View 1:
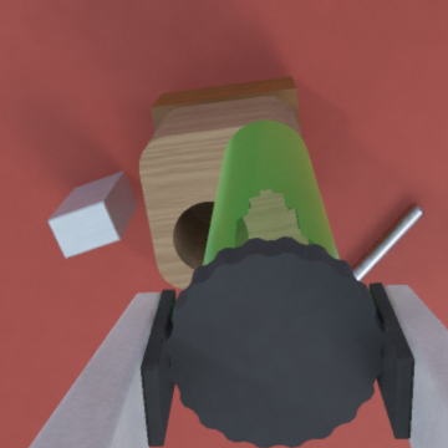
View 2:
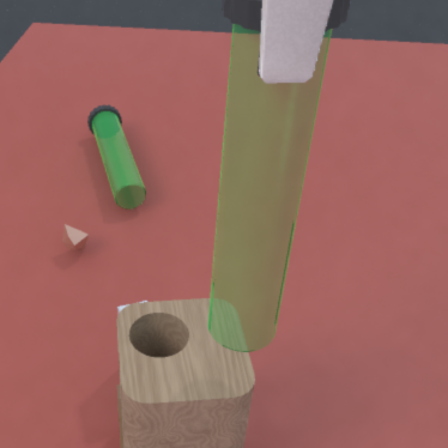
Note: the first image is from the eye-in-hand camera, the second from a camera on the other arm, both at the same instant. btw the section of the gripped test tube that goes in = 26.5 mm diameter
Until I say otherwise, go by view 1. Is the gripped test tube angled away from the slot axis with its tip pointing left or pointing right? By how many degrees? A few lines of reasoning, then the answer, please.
Tip at (266, 163)
50 mm back along its center line: (268, 207)
If it were straight, that would be at (269, 207)
The difference has a component of 0.9 px left
At about 4.03 px/mm, that's 0.9 / 4.03 = 0.2 mm
Its rear end leans asin(0.2 / 50) = 0° that way
Answer: 0°
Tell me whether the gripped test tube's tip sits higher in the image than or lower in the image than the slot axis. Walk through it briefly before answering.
Tip at (266, 163), slot at (210, 238)
Gap along the axis ≈ 26.6 mm
Pushed straight in, it lands at (264, 146)
Its miss has a component of 92.2 px up in the image
Scale that way ≈ 2.81 px/mm
Offset = 92.2 / 2.81 = 32.8 mm
Answer: Higher
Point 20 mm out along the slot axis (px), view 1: (207, 257)
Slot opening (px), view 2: (159, 334)
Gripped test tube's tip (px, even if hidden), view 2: (241, 327)
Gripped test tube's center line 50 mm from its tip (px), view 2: (254, 228)
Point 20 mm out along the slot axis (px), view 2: (159, 302)
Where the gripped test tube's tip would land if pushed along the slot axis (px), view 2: (235, 370)
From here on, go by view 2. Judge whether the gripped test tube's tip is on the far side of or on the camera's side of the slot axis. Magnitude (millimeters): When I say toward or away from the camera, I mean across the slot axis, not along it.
Camera's side, 16.7 mm
